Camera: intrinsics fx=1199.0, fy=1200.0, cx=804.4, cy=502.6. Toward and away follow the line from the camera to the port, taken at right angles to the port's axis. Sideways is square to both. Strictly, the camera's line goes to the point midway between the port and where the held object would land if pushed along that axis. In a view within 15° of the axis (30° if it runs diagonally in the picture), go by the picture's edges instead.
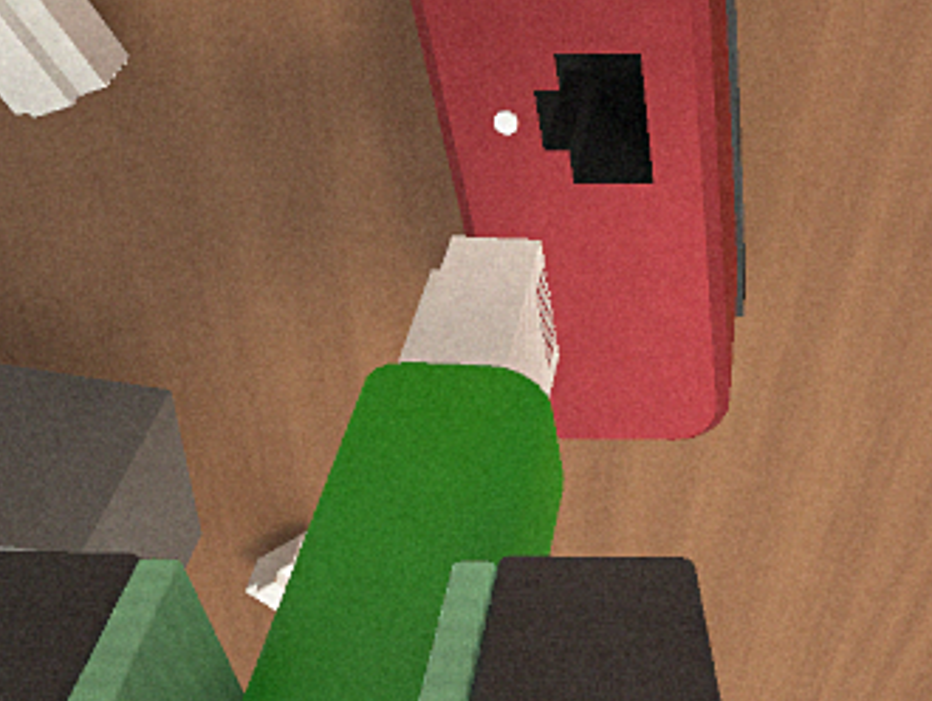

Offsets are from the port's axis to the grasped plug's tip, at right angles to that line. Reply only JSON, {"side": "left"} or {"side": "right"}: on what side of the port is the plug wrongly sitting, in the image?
{"side": "left"}
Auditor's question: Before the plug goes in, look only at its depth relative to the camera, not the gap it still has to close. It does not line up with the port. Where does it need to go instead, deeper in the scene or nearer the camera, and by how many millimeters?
Nearer the camera, 6.3 mm
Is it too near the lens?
No
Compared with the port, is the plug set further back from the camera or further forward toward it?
Further back
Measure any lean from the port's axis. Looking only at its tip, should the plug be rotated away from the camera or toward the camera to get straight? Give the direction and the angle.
Away from the camera, 3°
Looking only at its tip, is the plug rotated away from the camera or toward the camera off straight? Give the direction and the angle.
Toward the camera, 3°
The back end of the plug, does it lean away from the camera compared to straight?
Yes
